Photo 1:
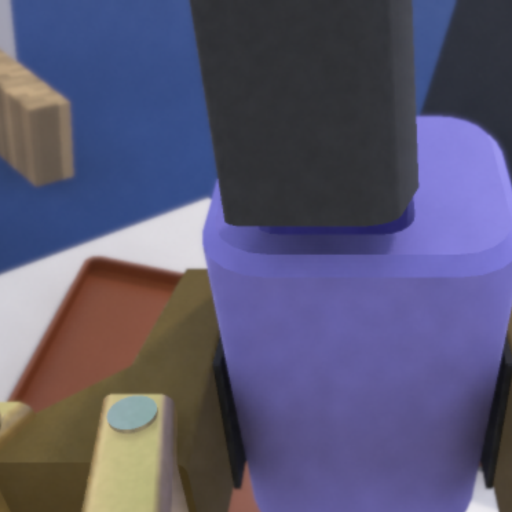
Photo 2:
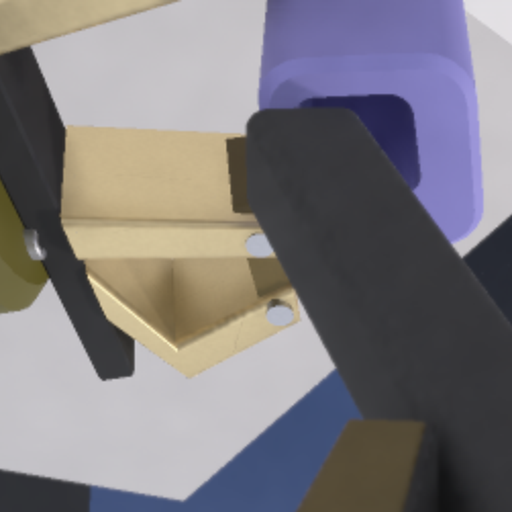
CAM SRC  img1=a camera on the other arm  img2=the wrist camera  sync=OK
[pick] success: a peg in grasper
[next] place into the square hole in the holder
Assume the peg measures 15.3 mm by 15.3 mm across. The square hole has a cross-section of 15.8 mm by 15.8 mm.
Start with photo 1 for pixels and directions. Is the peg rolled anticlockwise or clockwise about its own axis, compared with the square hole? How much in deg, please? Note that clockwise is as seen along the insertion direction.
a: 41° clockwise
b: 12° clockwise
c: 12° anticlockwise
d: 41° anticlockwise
b
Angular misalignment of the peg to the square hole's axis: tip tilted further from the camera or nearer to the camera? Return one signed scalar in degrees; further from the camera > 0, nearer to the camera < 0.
-19
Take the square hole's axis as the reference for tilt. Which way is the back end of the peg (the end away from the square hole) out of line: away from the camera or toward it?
Away from the camera
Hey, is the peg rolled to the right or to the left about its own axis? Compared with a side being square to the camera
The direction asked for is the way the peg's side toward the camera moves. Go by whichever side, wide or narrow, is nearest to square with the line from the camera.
left
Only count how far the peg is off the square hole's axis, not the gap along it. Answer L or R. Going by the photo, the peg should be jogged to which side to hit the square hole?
R
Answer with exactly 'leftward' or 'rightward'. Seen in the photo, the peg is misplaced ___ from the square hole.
leftward
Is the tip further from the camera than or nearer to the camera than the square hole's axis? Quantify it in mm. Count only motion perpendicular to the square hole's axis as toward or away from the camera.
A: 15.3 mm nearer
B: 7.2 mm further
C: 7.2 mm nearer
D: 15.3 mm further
C
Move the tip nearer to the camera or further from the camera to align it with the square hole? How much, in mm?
7.2 mm further
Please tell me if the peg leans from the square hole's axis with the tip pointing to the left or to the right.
right
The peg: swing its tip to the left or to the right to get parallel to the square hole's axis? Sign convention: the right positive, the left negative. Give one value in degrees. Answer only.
-3
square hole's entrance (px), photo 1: (334, 187)
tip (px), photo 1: (326, 201)
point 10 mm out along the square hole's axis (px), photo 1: (330, 92)
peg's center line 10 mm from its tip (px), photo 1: (315, 83)
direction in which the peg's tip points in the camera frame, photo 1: [0.07, 0.90, 0.42]
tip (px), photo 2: (304, 163)
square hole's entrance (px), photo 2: (359, 148)
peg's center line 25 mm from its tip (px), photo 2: (366, 262)
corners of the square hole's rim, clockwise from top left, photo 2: (289, 98), (411, 92), (423, 193), (311, 200)
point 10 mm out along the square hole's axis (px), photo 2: (360, 192)
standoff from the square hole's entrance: 3.2 mm
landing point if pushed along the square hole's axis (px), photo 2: (304, 149)
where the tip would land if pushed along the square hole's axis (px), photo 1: (327, 230)
